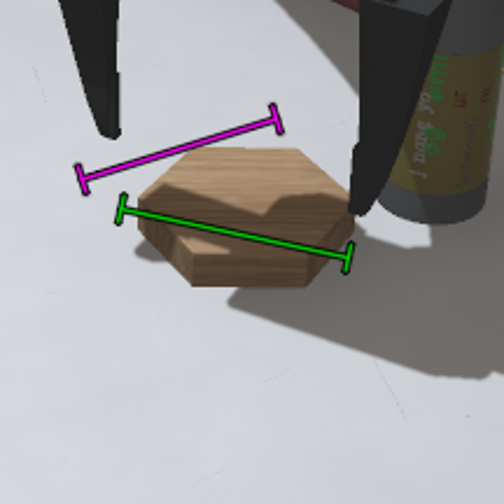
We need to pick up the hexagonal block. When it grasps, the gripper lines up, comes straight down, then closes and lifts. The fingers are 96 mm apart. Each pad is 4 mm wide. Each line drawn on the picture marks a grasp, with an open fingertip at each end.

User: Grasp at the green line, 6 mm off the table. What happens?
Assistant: It's held firmly, and lifts cleanly.
